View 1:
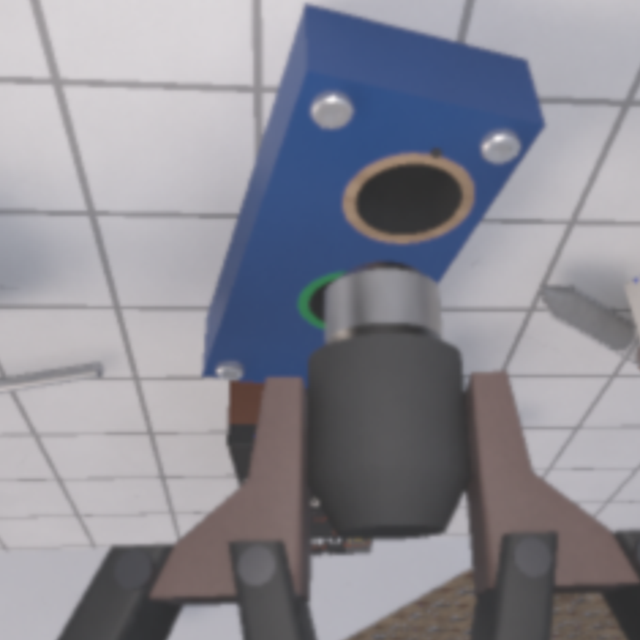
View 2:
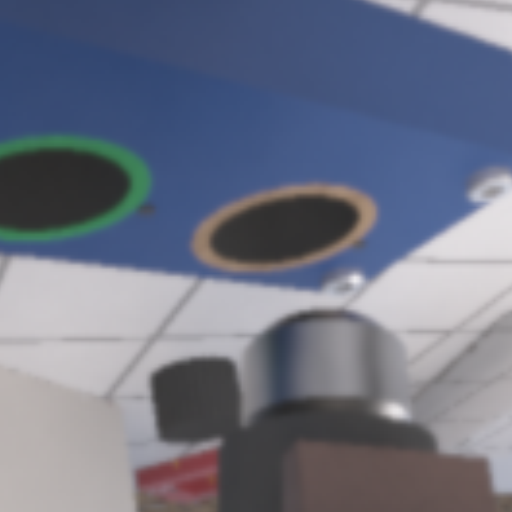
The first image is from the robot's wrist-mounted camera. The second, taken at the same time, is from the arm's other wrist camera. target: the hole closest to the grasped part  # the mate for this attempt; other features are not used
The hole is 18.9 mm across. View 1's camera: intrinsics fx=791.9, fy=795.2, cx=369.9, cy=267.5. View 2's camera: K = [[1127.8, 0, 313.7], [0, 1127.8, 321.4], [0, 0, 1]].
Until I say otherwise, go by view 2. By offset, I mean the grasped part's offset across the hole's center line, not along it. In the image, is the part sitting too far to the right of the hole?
Yes
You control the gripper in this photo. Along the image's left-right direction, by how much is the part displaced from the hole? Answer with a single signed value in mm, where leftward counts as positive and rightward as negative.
-2 mm
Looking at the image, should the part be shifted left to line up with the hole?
Yes
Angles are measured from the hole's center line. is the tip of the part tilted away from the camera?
yes
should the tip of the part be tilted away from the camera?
no
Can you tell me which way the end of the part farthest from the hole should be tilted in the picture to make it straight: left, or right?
Right
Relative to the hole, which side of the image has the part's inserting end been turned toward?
Right
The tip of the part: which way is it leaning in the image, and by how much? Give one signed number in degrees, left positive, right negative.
-9°
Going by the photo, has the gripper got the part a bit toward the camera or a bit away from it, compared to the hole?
A bit toward the camera, 6 mm.
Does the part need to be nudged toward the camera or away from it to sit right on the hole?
Away from it
